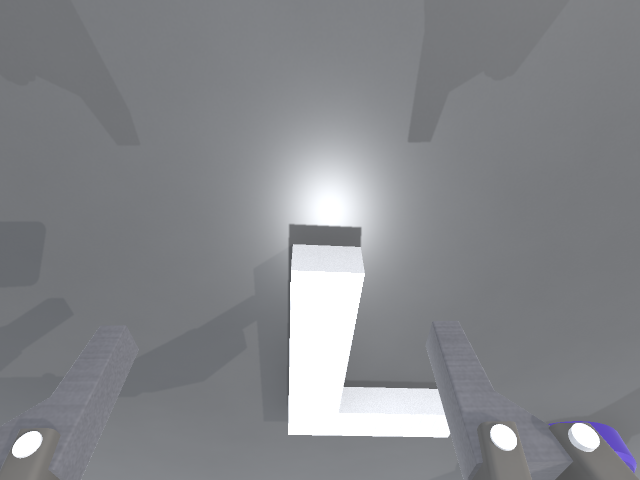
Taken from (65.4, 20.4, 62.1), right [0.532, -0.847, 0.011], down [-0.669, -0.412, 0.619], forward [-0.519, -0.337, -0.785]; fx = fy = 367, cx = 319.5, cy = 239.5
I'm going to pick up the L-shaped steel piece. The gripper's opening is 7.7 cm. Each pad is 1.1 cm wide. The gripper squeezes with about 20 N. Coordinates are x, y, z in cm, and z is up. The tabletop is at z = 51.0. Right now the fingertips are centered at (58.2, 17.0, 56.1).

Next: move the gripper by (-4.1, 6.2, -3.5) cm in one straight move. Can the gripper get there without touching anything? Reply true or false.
true
